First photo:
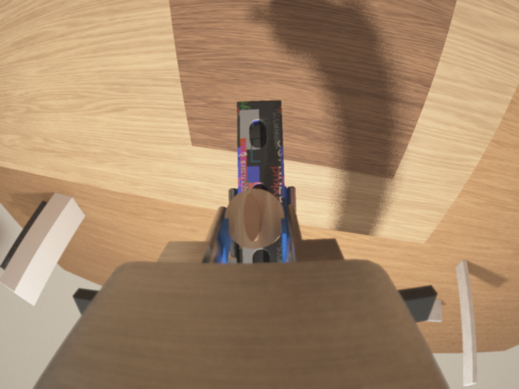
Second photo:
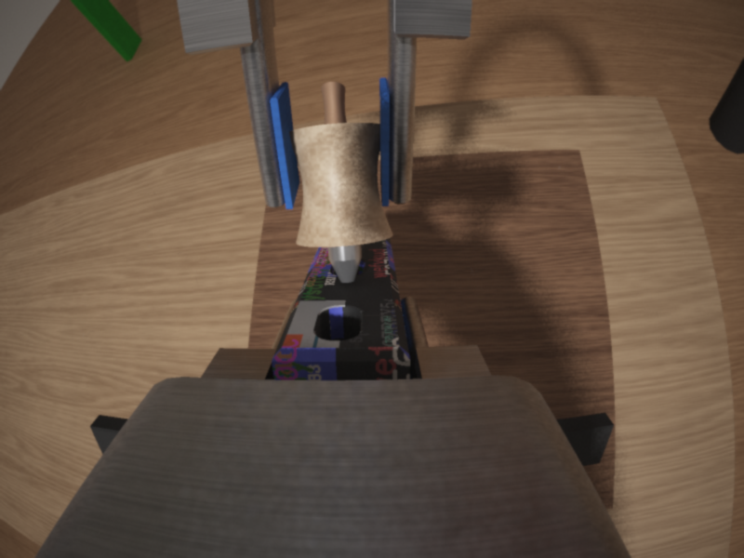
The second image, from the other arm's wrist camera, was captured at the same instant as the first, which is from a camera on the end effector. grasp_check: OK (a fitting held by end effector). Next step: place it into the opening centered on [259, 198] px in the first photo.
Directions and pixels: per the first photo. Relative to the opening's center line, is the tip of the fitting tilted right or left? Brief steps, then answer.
Tip at (261, 222)
50 mm back along its center line: (253, 218)
If it were straight, that would be at (258, 228)
The difference has a component of 5.4 px left
At about 2.11 px/mm, that's 5.4 / 2.11 = 2.6 mm
Its back end leans asin(2.6 / 50) = 3° that way, so its tip points right
Final answer: Right

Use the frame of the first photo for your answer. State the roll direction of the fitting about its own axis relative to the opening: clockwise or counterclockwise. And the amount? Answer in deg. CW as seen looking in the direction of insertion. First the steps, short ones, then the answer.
Across its tip, its midline runs from (261, 216) to (262, 229)
Matched to the opening, that would run from (261, 216) to (261, 229)
So it's rolled about 2° counterclockwise
Final answer: 2 degrees counterclockwise

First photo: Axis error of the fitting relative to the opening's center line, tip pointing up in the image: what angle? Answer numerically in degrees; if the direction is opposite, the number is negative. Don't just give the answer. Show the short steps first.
Tip at (261, 222)
50 mm back along its center line: (253, 218)
If it were straight, that would be at (258, 228)
The difference has a component of 10.7 px up in the image
At about 2.1 px/mm, that's 10.7 / 2.1 = 5.1 mm
Its back end leans asin(5.1 / 50) = 6° that way, so its tip points down in the image
Final answer: -6

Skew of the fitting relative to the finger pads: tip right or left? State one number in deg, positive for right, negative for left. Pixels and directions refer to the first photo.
3

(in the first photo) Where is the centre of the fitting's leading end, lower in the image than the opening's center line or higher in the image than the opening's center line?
Lower

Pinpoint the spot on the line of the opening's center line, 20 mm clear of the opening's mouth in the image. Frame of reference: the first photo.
(258, 197)

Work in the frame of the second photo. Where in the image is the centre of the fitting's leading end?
(347, 279)

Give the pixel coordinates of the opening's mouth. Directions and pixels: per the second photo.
(347, 266)

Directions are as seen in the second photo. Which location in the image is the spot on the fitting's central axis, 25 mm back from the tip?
(341, 198)

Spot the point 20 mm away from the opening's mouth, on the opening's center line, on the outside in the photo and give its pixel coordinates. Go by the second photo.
(345, 209)

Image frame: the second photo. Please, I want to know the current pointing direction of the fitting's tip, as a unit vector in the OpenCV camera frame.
[0.07, 0.97, 0.25]

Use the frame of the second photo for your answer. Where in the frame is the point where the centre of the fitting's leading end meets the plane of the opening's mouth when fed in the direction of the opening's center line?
(348, 282)

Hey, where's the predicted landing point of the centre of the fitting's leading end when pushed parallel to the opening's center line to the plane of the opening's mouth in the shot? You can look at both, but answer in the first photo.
(261, 222)

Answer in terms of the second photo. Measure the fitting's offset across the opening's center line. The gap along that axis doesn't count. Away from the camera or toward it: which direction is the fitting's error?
Toward the camera.

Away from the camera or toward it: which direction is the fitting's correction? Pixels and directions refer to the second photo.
Away from the camera.
